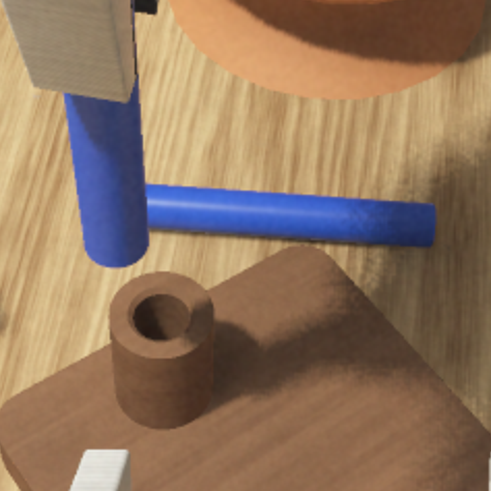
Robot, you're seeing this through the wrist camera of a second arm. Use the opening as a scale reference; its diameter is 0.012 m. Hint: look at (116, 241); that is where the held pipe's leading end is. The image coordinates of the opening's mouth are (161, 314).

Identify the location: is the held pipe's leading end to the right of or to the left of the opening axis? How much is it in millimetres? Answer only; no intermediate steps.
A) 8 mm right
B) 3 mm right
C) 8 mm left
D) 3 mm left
C
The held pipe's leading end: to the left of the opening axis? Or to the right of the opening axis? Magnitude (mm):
Left, 8 mm
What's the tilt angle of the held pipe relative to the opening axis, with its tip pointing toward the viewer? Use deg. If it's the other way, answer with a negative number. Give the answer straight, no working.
-1
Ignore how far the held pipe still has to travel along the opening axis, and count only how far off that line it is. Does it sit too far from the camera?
No.
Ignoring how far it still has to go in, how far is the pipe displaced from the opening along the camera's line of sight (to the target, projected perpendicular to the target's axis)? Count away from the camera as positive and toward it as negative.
-12 mm
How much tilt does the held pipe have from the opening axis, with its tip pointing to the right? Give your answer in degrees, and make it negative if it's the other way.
+1
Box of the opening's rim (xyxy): [132, 290, 190, 338]
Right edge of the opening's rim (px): (190, 312)
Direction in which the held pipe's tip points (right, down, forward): [-0.05, 0.56, 0.83]
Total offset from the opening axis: 15 mm
